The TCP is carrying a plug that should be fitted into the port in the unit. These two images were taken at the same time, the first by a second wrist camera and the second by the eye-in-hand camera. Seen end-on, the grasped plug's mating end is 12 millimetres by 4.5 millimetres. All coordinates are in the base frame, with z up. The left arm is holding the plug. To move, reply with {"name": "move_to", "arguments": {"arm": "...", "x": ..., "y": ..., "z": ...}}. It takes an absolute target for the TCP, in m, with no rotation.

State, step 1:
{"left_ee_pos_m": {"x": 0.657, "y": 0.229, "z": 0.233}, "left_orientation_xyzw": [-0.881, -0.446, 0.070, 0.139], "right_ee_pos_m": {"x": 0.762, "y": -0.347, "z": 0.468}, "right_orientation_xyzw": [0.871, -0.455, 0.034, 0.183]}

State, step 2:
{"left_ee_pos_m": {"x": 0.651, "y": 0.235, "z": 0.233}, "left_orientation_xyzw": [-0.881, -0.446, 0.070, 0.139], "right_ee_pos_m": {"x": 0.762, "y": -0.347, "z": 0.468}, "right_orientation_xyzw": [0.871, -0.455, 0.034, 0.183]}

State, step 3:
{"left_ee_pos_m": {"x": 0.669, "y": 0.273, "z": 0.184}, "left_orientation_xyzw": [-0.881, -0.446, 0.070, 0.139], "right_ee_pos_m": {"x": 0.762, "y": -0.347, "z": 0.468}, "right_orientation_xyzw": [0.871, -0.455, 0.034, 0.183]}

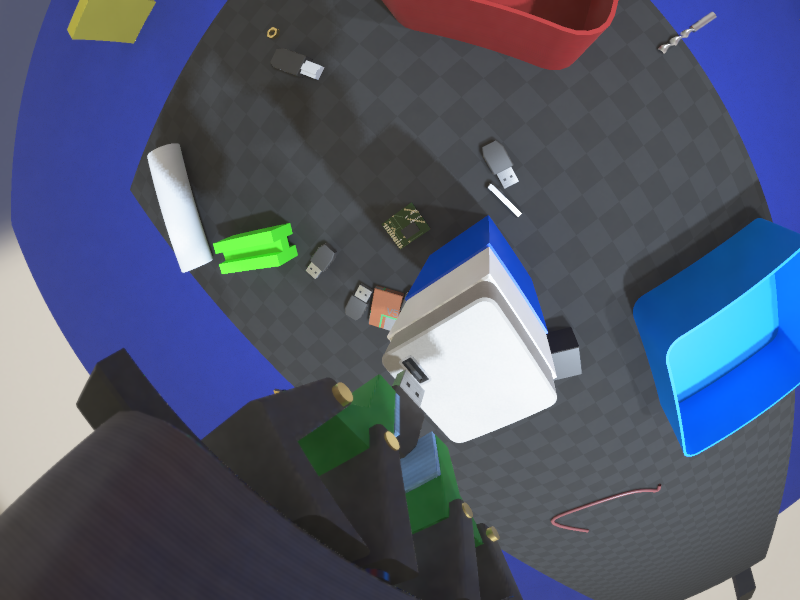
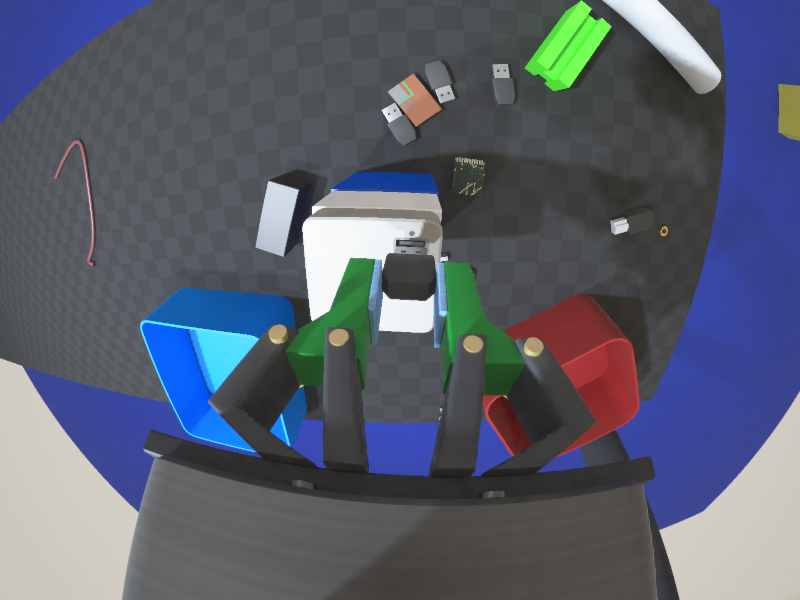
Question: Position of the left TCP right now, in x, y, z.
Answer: {"x": 0.669, "y": 0.273, "z": 0.184}

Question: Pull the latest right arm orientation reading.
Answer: [0.871, -0.455, 0.034, 0.183]

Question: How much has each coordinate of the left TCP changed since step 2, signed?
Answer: {"x": 0.018, "y": 0.038, "z": -0.049}
